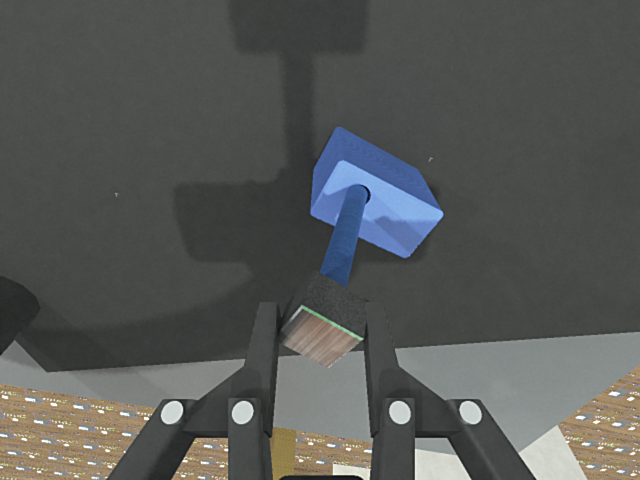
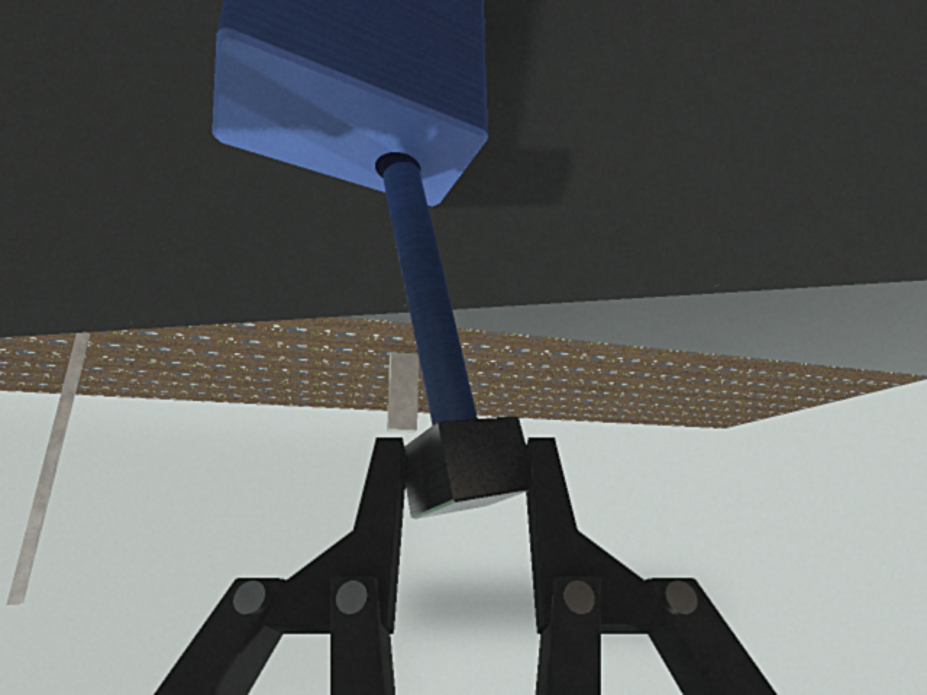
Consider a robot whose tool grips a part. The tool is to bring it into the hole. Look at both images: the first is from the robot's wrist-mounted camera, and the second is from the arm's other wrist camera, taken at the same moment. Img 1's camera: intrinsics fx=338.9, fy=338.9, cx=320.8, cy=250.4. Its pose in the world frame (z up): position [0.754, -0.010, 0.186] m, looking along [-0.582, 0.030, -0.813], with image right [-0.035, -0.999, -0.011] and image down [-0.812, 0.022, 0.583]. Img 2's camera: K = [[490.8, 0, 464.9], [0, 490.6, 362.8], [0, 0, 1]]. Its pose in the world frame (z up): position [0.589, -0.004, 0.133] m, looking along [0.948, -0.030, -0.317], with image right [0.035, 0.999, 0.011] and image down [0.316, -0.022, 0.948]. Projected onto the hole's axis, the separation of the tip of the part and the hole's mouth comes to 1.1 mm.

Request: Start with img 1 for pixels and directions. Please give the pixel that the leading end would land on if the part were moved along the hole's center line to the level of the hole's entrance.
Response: (356, 193)
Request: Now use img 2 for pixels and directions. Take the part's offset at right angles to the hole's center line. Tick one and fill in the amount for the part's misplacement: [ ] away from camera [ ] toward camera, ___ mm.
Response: Away from camera, 1 mm
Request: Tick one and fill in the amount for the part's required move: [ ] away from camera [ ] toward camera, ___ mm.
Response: Toward camera, 1 mm
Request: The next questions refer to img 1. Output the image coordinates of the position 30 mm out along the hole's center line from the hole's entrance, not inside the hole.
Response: (364, 232)
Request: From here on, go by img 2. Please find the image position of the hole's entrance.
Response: (397, 168)
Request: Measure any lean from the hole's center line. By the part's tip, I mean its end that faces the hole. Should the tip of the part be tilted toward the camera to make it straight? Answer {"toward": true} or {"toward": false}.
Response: {"toward": true}
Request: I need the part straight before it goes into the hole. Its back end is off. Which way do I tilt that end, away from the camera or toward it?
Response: Away from the camera.
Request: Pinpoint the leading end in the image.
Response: (401, 176)
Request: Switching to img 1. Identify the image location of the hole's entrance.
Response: (358, 196)
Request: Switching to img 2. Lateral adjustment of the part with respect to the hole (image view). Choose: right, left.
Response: Left
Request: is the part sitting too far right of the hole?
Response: yes
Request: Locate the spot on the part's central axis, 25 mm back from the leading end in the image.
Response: (420, 262)
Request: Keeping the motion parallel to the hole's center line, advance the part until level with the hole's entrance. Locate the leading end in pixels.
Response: (401, 172)
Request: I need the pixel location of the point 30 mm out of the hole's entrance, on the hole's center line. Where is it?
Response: (393, 279)
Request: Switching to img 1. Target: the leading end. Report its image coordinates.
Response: (356, 194)
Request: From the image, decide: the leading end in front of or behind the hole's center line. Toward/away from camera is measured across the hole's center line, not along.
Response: in front
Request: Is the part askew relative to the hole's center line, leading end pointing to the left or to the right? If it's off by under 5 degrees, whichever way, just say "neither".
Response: right
